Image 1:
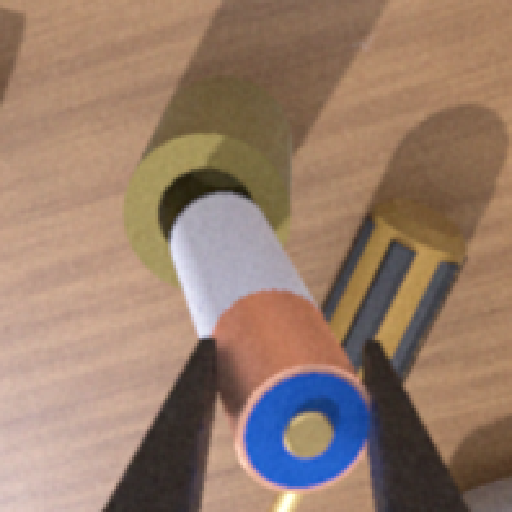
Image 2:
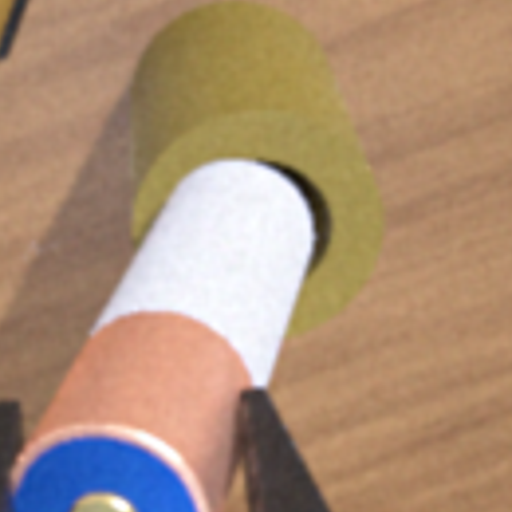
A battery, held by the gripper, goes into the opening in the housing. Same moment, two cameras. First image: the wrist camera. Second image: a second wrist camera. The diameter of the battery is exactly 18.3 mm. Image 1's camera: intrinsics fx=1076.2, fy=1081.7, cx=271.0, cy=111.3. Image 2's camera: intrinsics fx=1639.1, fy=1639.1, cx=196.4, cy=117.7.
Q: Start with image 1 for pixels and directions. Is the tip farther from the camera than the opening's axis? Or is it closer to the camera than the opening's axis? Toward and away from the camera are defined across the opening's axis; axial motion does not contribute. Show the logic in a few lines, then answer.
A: Image 1: tip at (220, 240), opening at (206, 215)
Image 2: tip at (238, 230), opening at (258, 229)
Let g be the gap along the axis, d the offset away from image 1's camera, and s the offset to the right in image 1
s ≈ 3.4 mm
In image 1 it looks 3.8 mm out along the axis: 0.34 g + 0.94 d - 0.02 s = 3.8
In image 2 it looks -0.4 mm out along the axis: 0.41 g - 0.85 d - 0.32 s = -0.4
Solving: g = 5.8 mm, d = 2.0 mm
Final answer: farther

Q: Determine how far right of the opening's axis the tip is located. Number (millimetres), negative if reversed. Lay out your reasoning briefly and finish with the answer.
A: Tip at (220, 240), opening at (206, 215)
Gap along the axis ≈ 6.0 mm
Pushed straight in, it lands at (222, 228)
Its miss has a component of 17.8 px right
Scale that way ≈ 5.3 px/mm
Offset = 17.8 / 5.3 = 3.4 mm
Final answer: 3.4

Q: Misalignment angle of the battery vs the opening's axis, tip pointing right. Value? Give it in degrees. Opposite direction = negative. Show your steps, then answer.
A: Tip at (220, 240)
50 mm back along its center line: (280, 373)
If it were straight, that would be at (195, 369)
The difference has a component of 84.8 px right
At about 7.16 px/mm, that's 84.8 / 7.16 = 11.8 mm
Its tail end leans asin(11.8 / 50) = 14° that way, so its tip points left
Final answer: -14

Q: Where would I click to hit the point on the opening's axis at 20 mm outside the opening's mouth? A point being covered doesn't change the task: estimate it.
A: (197, 254)

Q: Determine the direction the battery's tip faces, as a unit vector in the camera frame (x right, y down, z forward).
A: [-0.22, -0.26, 0.94]

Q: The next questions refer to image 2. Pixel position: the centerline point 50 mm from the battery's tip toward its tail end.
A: (145, 434)

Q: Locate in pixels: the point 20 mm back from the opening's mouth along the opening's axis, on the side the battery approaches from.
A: (272, 299)

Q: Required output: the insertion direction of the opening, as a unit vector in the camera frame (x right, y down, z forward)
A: [-0.04, -0.34, 0.94]

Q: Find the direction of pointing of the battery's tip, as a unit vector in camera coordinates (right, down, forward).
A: [0.20, -0.32, 0.93]

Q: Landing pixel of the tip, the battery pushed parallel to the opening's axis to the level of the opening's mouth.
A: (234, 211)

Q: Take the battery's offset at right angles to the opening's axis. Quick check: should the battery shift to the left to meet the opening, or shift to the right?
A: It should shift to the right.

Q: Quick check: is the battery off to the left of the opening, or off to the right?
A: It's off to the left.
